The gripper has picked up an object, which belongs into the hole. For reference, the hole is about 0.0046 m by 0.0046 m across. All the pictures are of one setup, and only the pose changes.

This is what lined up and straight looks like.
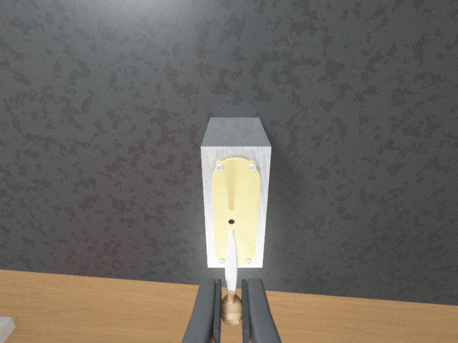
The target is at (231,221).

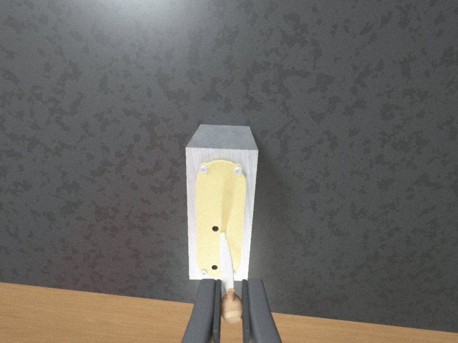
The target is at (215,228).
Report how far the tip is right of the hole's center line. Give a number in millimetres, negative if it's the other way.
5.5
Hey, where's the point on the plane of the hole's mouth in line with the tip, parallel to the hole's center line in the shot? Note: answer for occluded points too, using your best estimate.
(223,234)
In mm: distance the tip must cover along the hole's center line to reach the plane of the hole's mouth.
0.9 mm

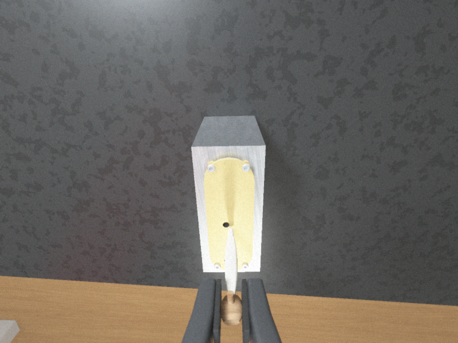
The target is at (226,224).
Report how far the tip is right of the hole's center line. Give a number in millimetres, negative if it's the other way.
3.4
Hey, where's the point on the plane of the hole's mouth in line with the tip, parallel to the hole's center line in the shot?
(230,227)
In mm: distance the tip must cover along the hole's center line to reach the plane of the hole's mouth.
2.8 mm

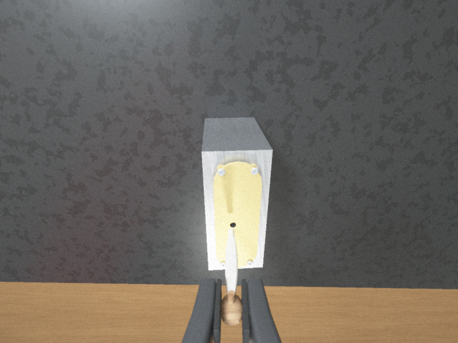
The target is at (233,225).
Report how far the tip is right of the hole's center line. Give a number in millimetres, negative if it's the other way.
-1.6
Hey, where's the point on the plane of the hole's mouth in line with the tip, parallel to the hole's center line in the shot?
(230,222)
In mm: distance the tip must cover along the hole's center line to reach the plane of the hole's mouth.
8.5 mm

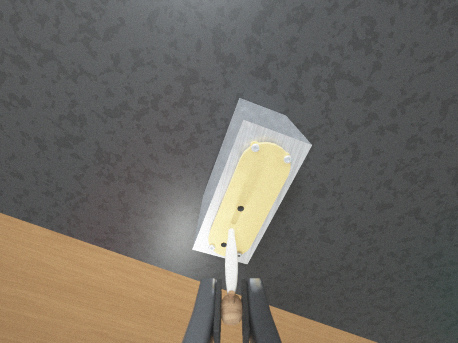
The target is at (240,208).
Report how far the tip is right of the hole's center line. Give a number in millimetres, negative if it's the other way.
-6.7
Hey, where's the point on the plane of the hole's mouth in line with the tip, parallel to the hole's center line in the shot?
(231,226)
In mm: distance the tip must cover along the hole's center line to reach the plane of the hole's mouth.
4.0 mm

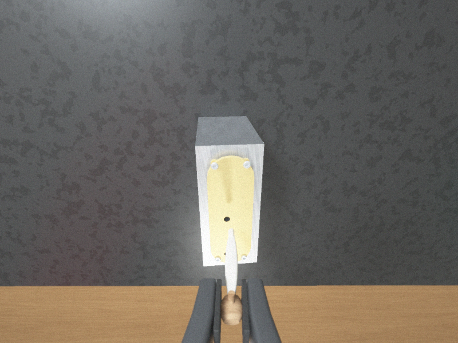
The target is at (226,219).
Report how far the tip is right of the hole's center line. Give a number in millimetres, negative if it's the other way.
2.1
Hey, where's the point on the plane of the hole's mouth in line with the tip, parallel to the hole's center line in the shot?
(229,218)
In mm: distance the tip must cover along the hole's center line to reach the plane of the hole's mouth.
13.3 mm

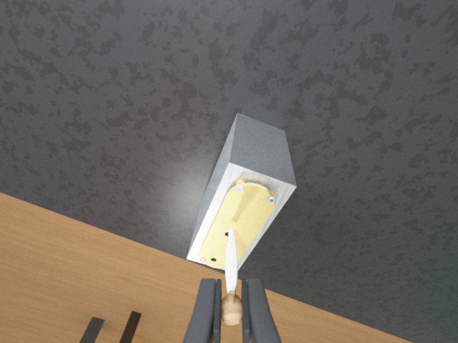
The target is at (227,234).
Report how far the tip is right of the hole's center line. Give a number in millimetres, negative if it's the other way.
2.2
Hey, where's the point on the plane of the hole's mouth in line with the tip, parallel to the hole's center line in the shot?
(232,225)
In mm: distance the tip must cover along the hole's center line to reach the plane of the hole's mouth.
4.7 mm
